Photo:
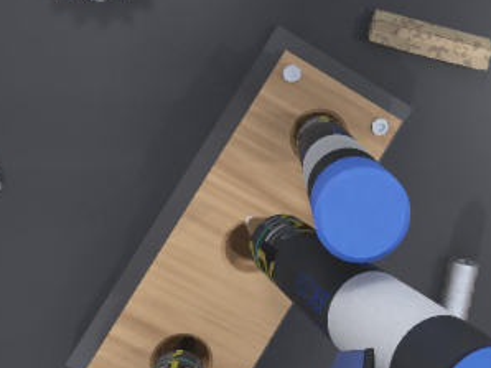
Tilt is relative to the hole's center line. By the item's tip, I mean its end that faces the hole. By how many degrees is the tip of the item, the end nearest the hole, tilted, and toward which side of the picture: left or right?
15° to the left
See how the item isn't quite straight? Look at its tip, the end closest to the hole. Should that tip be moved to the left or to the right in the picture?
Right
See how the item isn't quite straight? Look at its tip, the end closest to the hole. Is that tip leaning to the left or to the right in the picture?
Left
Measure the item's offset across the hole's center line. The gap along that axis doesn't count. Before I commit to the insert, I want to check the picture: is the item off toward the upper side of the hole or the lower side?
It's off toward the upper side in the picture.
